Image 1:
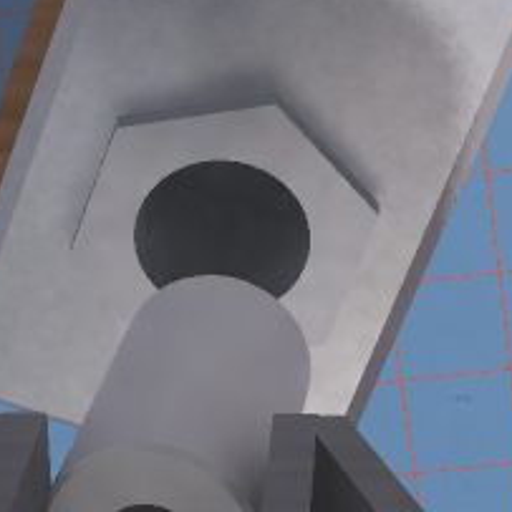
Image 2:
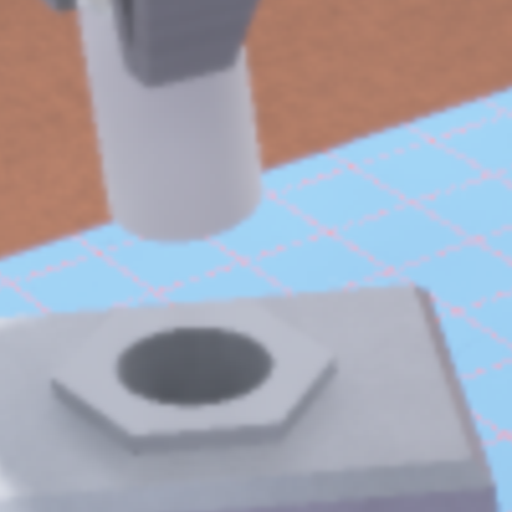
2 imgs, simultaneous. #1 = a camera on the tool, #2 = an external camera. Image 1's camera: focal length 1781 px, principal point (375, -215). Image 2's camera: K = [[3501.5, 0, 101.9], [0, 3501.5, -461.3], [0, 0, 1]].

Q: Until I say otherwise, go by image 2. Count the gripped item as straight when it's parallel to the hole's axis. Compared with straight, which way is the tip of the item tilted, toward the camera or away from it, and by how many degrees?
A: Away from the camera, 8°
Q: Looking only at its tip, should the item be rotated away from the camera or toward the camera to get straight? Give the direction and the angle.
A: Toward the camera, 8°
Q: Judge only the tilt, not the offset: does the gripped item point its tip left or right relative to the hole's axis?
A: right
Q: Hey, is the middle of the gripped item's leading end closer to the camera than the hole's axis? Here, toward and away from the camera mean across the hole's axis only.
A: no
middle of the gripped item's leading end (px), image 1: (215, 365)
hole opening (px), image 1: (222, 239)
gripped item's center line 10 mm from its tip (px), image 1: (187, 443)
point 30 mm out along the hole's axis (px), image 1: (178, 510)
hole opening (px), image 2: (194, 365)
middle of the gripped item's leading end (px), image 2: (186, 197)
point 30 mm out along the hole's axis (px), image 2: (178, 37)
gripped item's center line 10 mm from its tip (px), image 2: (171, 95)
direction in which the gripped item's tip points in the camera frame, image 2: [0.13, 0.91, 0.39]
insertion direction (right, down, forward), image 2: [0.05, 0.96, 0.27]
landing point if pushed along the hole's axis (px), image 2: (194, 360)
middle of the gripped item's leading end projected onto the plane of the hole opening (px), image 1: (233, 244)
